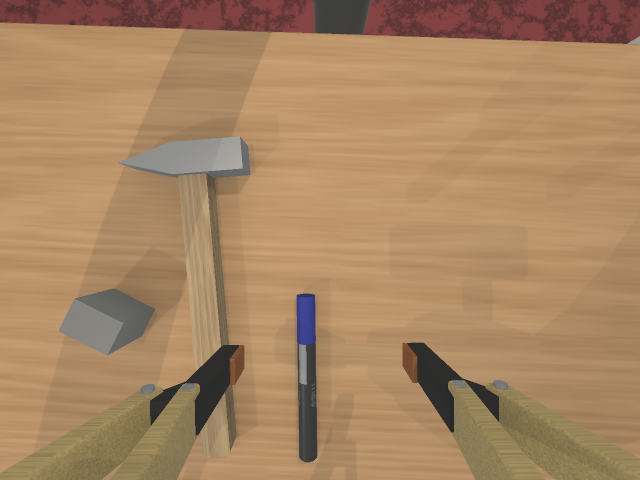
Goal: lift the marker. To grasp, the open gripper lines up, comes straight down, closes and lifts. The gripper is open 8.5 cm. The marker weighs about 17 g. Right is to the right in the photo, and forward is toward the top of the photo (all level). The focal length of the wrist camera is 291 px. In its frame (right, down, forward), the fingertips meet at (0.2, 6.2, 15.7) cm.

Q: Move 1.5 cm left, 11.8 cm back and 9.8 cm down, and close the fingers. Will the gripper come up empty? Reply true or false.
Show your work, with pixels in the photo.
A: Open fingertips: (257, 442) and (353, 441)
Their height above the table: 0.5 cm
Way in: clear.
The fingers overlap it by 1.2 cm from their tips.
Width at the pads: 1.5 cm
Once gripped, the pads press on it head-on.
Weight: about 17 g
Center of mass: (307, 375), 6.1 cm horizontally from the middle of where it's gripped
The pads can hold that.
Answer: false

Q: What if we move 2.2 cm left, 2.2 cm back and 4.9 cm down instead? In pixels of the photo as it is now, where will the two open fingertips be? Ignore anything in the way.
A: (232, 358) and (352, 356)

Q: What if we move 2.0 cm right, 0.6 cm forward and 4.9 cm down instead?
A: (291, 319) and (411, 317)
